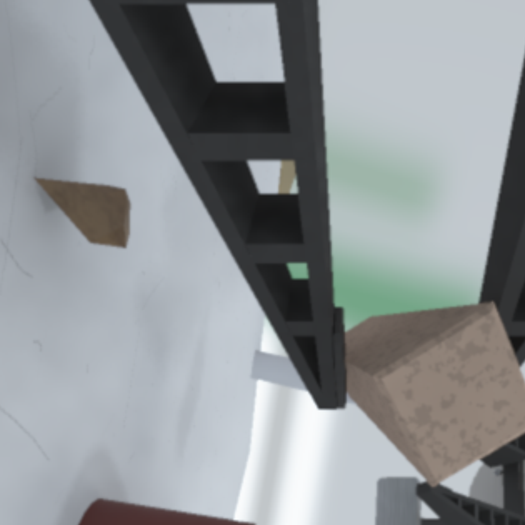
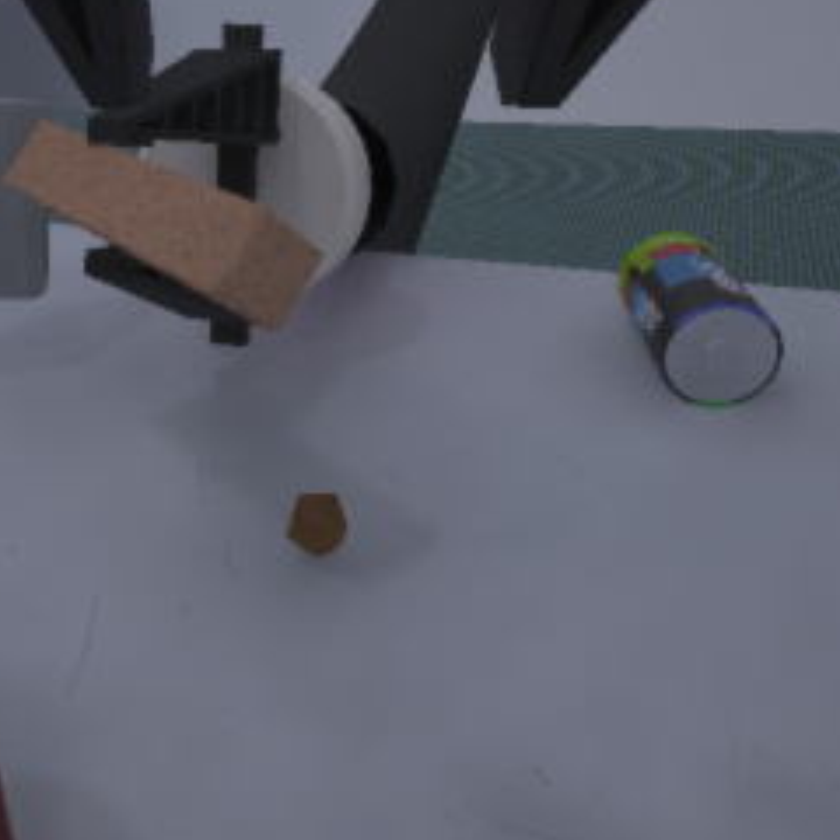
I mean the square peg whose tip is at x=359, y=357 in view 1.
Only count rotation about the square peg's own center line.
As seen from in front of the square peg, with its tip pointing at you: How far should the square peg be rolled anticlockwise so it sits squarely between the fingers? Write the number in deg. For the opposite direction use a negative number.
30
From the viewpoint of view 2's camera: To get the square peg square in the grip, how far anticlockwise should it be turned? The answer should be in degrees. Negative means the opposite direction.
30
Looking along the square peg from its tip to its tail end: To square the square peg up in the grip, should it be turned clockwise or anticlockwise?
anticlockwise
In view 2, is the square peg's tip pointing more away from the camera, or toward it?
toward
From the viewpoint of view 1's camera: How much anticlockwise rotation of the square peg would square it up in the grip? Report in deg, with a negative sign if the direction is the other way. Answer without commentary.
-30
